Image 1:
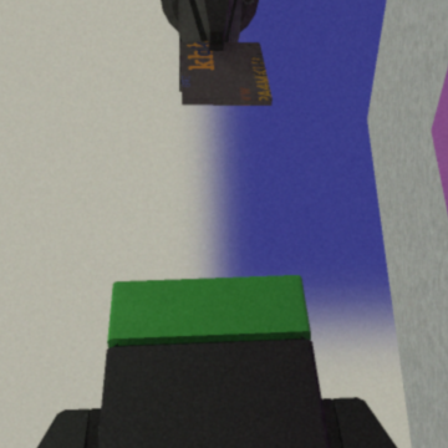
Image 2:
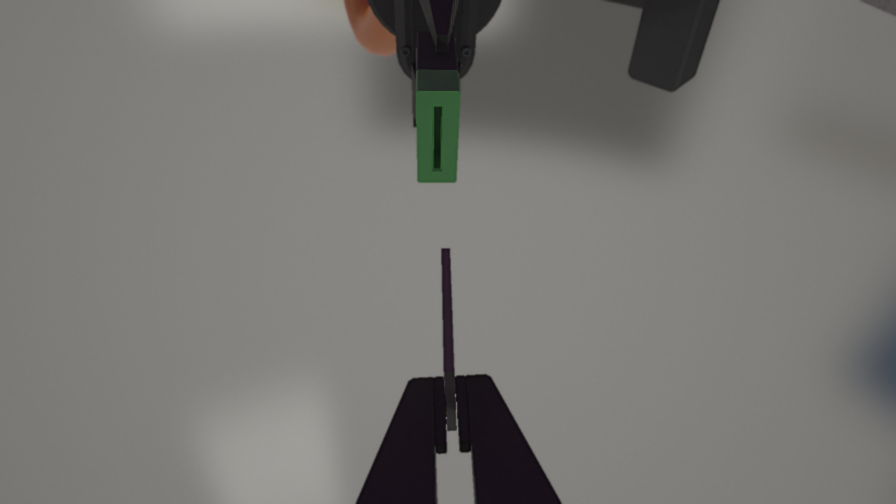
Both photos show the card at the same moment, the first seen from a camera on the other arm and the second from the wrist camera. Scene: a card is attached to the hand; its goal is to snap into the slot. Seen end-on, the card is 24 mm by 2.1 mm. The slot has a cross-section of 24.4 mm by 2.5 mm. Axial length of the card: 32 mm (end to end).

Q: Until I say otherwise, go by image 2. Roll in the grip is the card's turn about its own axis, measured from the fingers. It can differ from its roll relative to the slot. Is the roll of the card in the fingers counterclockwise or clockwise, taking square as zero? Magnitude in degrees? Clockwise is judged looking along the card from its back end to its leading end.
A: 0°

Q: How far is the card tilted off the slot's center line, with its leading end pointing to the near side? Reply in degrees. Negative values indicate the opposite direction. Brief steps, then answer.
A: Leading end at (447, 282)
30 mm back along its center line: (450, 394)
If it were straight, that would be at (452, 392)
The difference has a component of 2.2 px to the far side
At about 2.66 px/mm, that's 2.2 / 2.66 = 0.8 mm
Its back end leans asin(0.8 / 30) = 2° that way, so its leading end points to the near side
=> 2

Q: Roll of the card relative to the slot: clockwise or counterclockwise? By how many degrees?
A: Counterclockwise, 3°

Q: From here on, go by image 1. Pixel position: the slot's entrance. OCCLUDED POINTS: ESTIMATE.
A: (208, 302)

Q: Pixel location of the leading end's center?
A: (227, 102)

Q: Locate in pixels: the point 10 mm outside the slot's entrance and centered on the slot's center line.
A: (207, 266)

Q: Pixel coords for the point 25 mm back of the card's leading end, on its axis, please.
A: (221, 56)

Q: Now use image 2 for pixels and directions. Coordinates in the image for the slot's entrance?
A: (437, 140)

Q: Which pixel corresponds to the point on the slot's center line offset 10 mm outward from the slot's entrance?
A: (438, 157)

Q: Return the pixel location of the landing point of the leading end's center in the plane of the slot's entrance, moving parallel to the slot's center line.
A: (439, 122)

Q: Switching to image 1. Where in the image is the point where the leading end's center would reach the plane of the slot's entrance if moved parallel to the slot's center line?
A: (243, 299)
